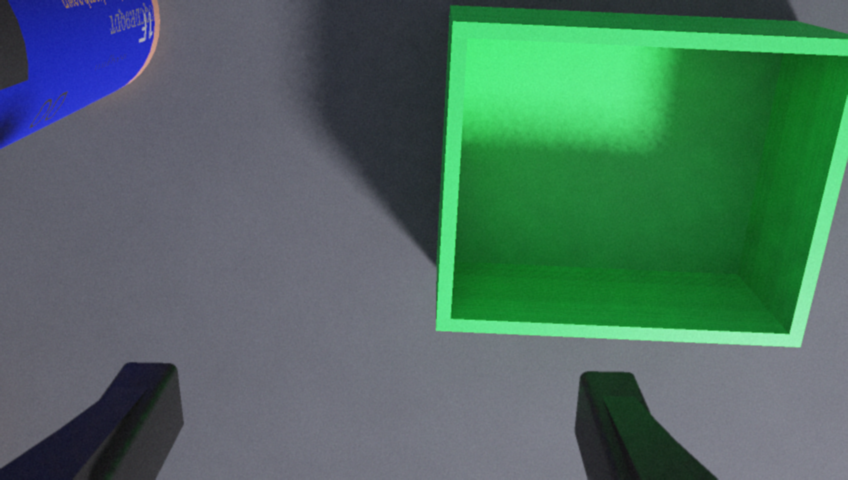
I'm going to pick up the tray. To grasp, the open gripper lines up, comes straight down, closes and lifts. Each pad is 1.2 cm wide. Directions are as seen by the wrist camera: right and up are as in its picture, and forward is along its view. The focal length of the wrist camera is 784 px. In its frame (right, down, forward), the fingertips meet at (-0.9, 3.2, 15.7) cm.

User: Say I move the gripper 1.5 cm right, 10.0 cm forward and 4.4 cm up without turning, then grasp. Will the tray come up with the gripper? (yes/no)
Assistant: yes

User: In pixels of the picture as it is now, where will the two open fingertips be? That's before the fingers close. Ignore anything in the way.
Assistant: (323, 199) and (564, 204)
